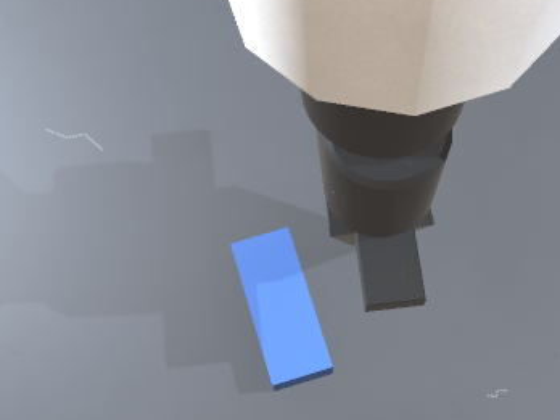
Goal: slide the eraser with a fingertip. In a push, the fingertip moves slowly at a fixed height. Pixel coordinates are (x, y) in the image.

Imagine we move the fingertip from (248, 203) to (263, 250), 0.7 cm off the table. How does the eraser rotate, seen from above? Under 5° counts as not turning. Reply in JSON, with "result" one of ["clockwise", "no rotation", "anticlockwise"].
{"result": "no rotation"}
